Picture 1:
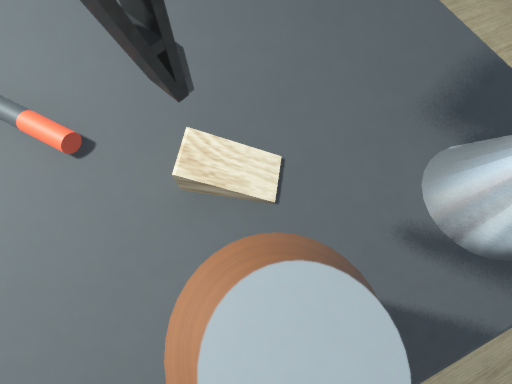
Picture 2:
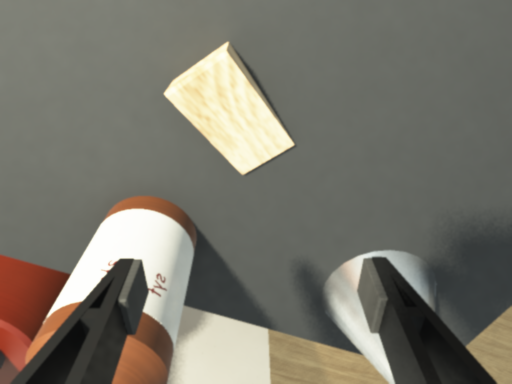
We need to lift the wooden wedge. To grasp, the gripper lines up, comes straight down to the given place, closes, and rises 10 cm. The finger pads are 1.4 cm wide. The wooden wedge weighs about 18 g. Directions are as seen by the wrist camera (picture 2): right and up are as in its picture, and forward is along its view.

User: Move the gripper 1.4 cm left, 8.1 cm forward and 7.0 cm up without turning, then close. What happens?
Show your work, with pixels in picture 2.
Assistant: Open fingertips: (165, 104) and (288, 104)
Their height above the table: 0.7 cm
Way in: clear.
The fingers overlap it by 1.5 cm from their tips.
Width at the pads: 4.9 cm
Once gripped, the pads press on it about 15° from head-on.
Weight: about 18 g
Center of mass: (226, 105), 0.2 cm horizontally from the middle of where it's gripped
The pads can hold that.
Answer: It's held firmly, and lifts cleanly.

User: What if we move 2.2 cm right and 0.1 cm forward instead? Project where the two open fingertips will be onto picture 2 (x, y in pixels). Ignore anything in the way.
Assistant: (219, 274) and (431, 273)

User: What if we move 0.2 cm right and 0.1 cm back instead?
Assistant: (150, 276) and (366, 275)

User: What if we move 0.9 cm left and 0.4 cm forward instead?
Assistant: (119, 272) and (325, 271)
